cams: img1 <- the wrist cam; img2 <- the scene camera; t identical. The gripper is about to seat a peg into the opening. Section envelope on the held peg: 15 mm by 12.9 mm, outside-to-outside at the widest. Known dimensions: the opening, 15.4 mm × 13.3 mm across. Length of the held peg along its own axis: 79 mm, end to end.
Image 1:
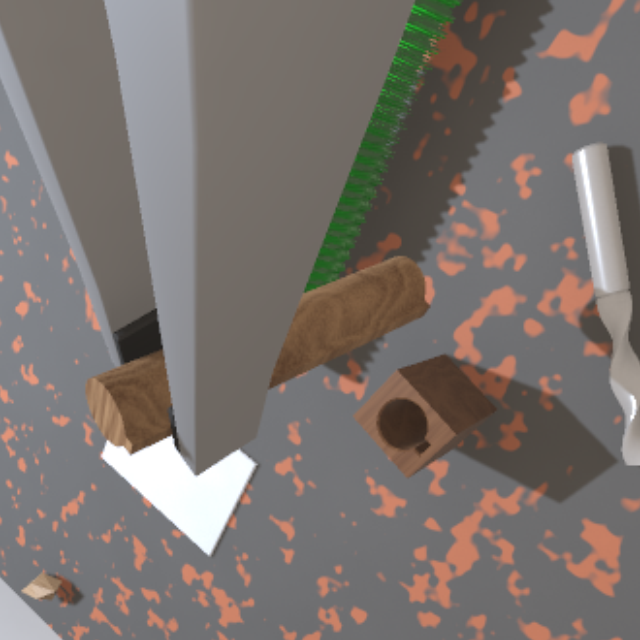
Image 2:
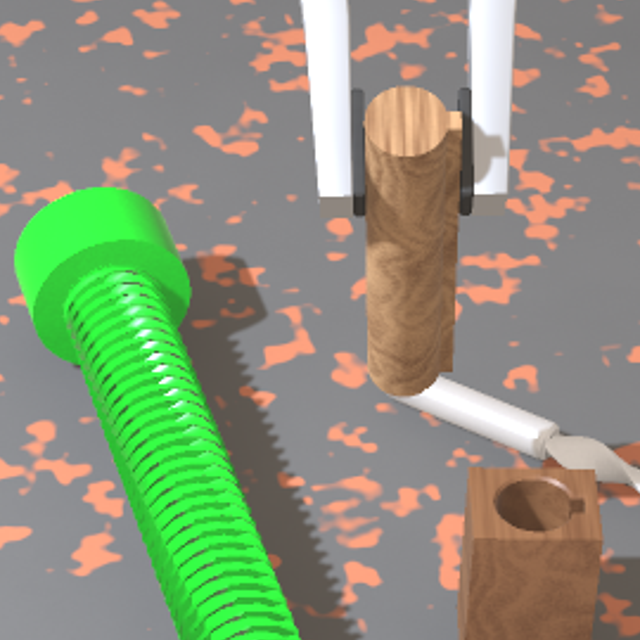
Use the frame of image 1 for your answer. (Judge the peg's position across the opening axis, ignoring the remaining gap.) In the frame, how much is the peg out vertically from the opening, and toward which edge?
32 mm, toward the top edge
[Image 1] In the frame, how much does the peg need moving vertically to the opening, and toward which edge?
32 mm, toward the bottom edge
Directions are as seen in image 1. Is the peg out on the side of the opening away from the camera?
No
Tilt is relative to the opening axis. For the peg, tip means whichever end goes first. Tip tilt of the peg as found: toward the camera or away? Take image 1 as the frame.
As found, the tip is tilted 21° toward the camera.
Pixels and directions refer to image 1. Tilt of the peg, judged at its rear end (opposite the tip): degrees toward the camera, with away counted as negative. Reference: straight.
-21°
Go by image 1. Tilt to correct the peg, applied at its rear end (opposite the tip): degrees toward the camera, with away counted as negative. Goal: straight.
21°
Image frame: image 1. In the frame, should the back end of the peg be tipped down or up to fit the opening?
up
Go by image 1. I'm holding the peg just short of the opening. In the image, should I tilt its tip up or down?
Down
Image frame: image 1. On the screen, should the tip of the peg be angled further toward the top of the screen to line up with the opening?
No
